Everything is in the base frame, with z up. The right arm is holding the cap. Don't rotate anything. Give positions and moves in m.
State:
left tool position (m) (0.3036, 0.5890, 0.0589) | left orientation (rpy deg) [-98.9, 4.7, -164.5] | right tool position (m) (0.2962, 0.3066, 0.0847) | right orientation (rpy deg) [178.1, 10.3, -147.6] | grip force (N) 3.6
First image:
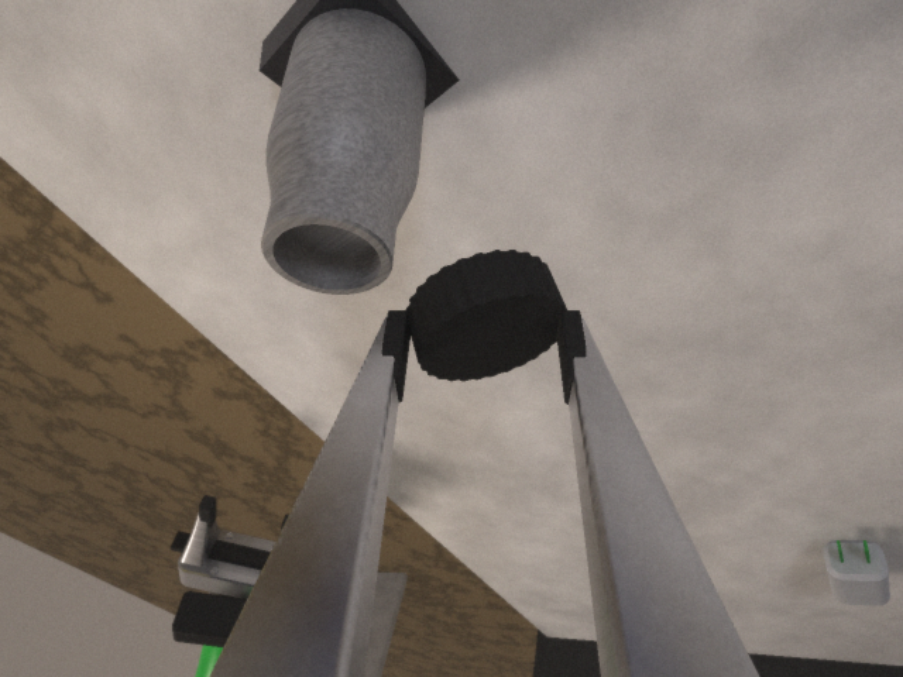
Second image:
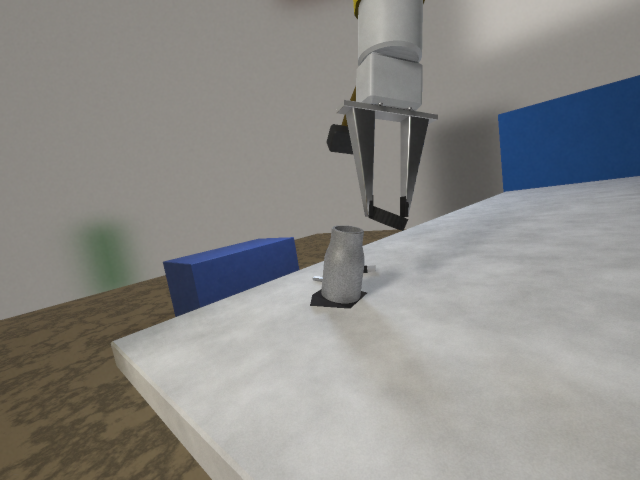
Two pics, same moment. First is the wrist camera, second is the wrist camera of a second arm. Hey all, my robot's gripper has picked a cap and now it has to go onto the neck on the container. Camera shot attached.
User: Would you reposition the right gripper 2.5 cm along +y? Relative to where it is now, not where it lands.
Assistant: (0.0000, 0.0250, 0.0000)
